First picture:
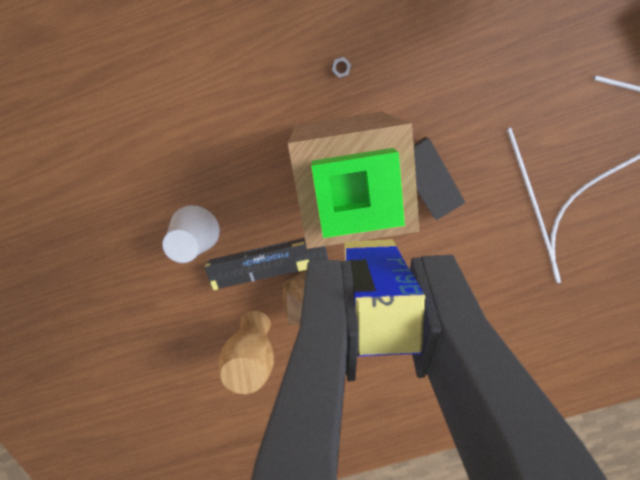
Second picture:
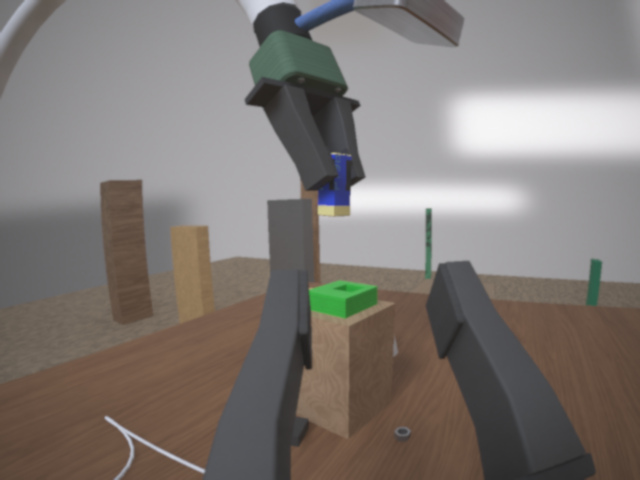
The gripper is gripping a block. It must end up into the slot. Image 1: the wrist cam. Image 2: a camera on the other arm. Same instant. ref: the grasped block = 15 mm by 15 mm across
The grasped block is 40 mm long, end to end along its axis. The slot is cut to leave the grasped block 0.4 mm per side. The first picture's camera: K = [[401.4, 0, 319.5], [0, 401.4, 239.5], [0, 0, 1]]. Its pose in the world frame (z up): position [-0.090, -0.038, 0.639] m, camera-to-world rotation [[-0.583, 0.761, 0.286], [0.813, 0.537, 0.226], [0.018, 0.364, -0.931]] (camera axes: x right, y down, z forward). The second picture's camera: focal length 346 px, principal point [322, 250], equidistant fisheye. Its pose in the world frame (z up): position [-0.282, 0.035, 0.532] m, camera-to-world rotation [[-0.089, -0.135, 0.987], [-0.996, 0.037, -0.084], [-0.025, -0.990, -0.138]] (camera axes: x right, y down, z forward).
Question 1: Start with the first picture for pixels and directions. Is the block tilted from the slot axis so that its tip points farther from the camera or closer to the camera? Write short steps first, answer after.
If it were straight, the block would be seen about 26° from end-on
It's seen about 23° from end-on
Its tail end leans 26 - 23 = 3° closer to the camera, so its tip points farther from the camera
Answer: farther

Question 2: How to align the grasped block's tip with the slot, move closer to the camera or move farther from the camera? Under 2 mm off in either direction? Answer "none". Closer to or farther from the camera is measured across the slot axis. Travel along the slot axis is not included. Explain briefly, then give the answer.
The first picture: tip at [368, 262], slot at [350, 191]
The second picture: tip at [334, 215], slot at [348, 288]
Let g be the gap along the axis, d the offset away from the first picture's camera, and s the offset to the right in the first picture
s ≈ -1.8 mm
In the first picture it looks 23.0 mm out along the axis: 0.27 g + 0.96 d + 0.02 s = 23.0
In the second picture it looks 47.1 mm out along the axis: 0.97 g + 0.11 d - 0.22 s = 47.1
Solving: g = 46.9 mm, d = 10.8 mm
Answer: closer

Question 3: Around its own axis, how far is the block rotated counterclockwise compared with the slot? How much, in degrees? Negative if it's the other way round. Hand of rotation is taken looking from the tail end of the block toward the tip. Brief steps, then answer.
Across its tip, its midline runs from [346, 263] to [390, 261]
Matched to the slot, that would run from [346, 265] to [389, 259]
So it's rolled about 6° clockwise
Answer: -6
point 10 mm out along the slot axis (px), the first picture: [352, 198]
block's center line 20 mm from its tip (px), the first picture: [377, 289]
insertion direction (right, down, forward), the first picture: [-0.02, -0.36, 0.93]
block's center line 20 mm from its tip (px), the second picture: [334, 185]
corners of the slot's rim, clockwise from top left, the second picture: [331, 288], [346, 284], [365, 287], [351, 292]
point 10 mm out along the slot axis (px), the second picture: [348, 273]
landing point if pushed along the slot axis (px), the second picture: [335, 285]
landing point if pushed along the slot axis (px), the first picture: [354, 216]
